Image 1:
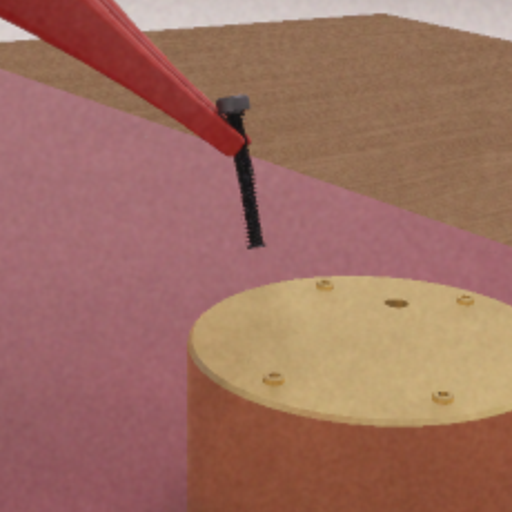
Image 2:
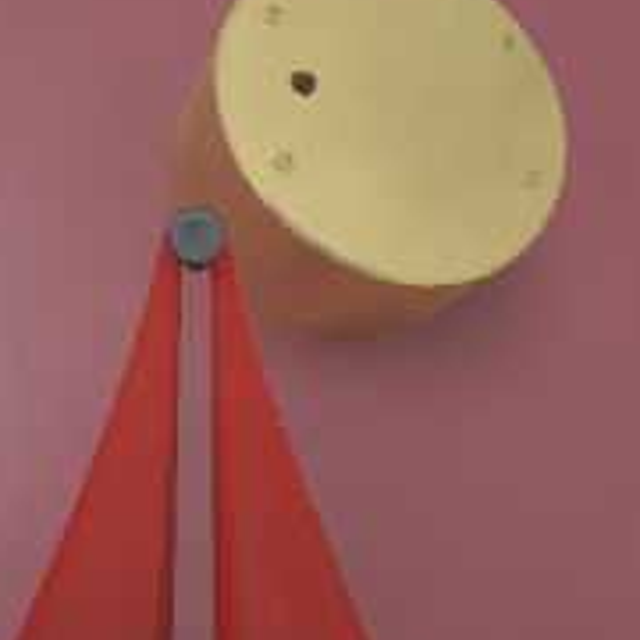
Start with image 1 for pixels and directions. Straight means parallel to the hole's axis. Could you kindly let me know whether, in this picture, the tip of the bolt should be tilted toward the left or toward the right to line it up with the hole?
The tip should be tilted toward the left.

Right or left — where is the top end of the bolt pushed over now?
It is pushed over to the left.

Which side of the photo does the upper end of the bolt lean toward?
The left.

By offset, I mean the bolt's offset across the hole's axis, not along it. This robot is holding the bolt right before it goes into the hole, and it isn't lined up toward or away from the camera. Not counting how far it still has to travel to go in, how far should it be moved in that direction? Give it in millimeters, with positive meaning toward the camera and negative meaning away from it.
+27.7 mm

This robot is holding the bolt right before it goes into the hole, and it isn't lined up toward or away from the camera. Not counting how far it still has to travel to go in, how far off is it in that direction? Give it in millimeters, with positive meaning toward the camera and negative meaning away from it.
-27.7 mm

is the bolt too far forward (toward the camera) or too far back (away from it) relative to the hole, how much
too far back, 27.7 mm

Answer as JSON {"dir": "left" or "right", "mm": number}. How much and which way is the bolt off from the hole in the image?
{"dir": "left", "mm": 31.8}

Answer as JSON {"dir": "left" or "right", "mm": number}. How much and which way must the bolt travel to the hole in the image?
{"dir": "right", "mm": 31.8}

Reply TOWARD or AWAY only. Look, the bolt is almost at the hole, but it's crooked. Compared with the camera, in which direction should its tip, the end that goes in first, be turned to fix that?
AWAY
